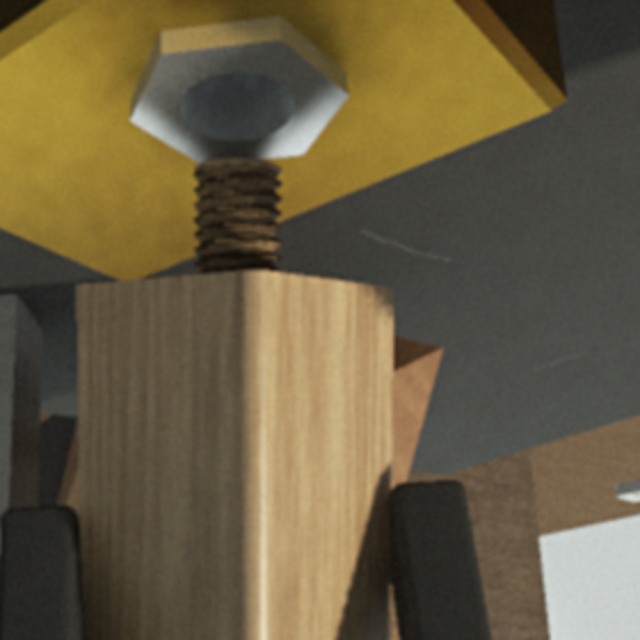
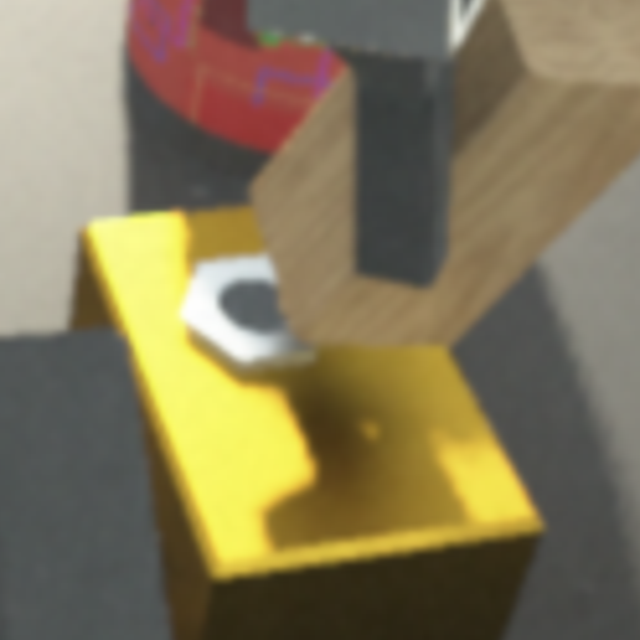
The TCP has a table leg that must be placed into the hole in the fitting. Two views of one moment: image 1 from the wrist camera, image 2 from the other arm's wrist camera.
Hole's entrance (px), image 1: (238, 108)
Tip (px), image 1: (237, 167)
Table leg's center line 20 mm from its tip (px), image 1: (237, 396)
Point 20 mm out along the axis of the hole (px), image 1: (244, 335)
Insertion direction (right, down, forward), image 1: [-0.03, -0.96, 0.28]
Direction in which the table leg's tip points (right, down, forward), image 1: [0.00, -1.00, -0.06]
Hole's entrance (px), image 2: (256, 305)
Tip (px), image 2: (307, 313)
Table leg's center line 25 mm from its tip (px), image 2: (415, 192)
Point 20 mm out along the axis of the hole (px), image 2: (282, 179)
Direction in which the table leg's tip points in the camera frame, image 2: [-0.30, 0.55, 0.77]
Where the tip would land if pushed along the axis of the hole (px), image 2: (305, 324)
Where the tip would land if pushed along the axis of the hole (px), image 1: (237, 149)
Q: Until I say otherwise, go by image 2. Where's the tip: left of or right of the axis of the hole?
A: Right
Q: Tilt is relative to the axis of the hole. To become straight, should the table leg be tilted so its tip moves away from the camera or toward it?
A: It should be tilted so its tip moves toward the camera.
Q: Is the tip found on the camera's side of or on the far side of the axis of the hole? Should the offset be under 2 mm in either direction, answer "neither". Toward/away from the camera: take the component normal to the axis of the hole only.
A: neither
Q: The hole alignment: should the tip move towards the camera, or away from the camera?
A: Away
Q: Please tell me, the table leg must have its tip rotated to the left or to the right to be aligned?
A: To the right.
